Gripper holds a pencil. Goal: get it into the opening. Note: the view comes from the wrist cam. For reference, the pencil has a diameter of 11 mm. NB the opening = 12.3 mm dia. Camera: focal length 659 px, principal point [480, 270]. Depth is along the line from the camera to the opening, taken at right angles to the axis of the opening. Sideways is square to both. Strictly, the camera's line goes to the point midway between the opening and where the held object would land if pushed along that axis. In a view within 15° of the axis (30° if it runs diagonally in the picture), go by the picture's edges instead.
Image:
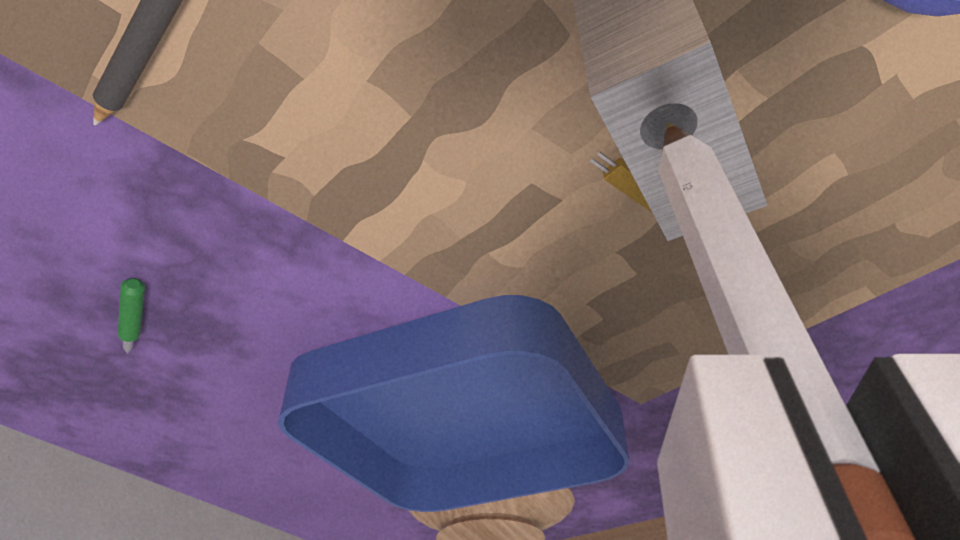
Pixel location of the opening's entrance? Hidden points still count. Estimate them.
[668, 127]

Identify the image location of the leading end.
[668, 124]

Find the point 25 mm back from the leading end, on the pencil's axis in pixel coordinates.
[698, 189]

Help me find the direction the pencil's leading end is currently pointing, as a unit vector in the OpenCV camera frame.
[0.00, -0.66, 0.75]

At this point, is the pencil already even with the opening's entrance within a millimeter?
Yes

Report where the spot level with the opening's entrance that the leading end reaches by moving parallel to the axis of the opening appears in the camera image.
[668, 123]

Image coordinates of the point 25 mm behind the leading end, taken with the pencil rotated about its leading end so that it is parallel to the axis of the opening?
[693, 204]

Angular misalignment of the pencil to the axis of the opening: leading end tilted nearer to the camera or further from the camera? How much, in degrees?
7 deg further

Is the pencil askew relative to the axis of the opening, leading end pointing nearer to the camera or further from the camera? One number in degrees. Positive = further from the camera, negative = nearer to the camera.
+7

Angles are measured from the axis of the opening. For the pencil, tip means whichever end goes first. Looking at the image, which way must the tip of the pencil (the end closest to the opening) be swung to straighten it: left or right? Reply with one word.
right

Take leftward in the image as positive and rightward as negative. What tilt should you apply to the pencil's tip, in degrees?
-4°

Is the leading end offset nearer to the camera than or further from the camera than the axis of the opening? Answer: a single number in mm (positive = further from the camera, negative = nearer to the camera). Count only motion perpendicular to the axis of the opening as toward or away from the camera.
-0.8

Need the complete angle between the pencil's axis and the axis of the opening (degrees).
8
